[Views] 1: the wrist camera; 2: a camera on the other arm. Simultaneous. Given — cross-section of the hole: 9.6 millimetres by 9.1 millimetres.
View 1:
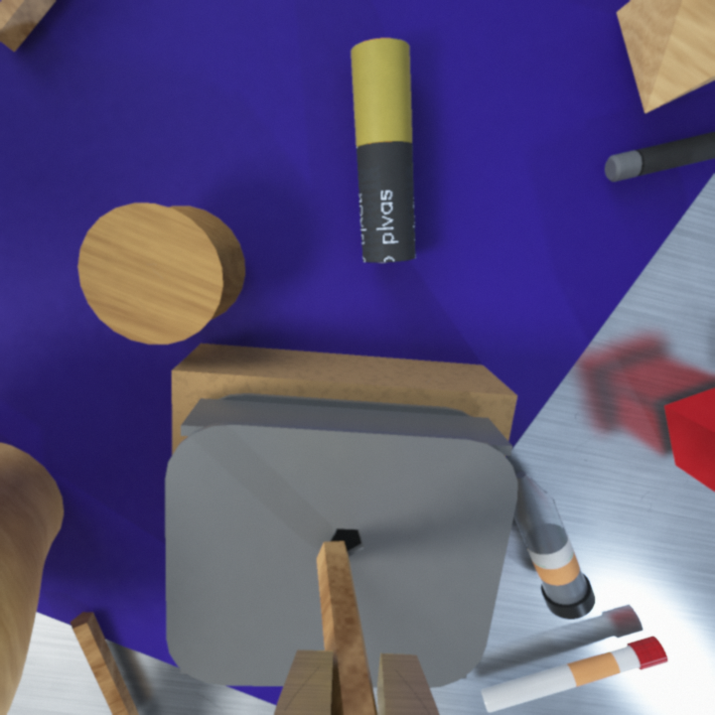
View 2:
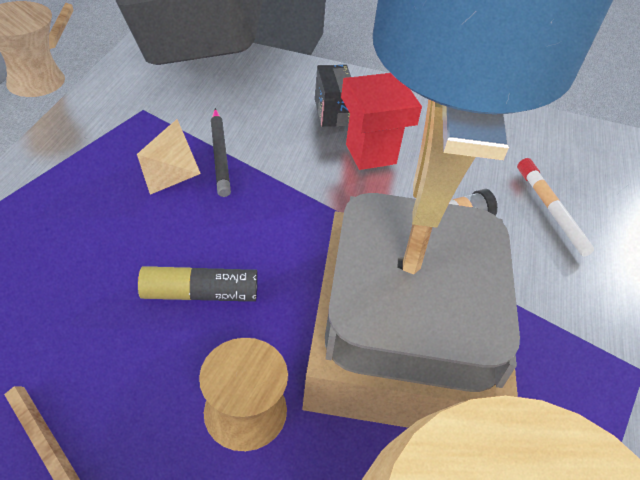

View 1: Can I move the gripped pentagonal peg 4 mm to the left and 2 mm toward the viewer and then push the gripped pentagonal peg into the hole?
No. That move goes the wrong way. Tilt the gripped pentagonal peg's back end 4° to the left, pivoting on its tip. Shift the gripped pentagonal peg 4 mm to the right and 2 mm toward the viewer. Then guide it straight in.
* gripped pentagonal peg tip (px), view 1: [333, 553]
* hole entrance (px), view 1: [346, 542]
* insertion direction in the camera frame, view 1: [-0.07, -0.27, 0.96]
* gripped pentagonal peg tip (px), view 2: [410, 267]
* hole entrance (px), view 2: [406, 263]
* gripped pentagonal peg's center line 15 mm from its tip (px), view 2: [416, 245]
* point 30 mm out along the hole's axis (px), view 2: [418, 222]
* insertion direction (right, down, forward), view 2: [-0.07, 0.66, 0.74]
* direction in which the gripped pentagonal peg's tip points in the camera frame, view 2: [-0.08, 0.72, 0.69]
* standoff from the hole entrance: 2 mm
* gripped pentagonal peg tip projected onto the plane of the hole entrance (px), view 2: [409, 270]
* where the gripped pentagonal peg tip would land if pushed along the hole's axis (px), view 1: [332, 547]
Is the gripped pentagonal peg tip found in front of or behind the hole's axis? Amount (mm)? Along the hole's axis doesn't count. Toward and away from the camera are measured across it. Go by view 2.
in front, 3 mm
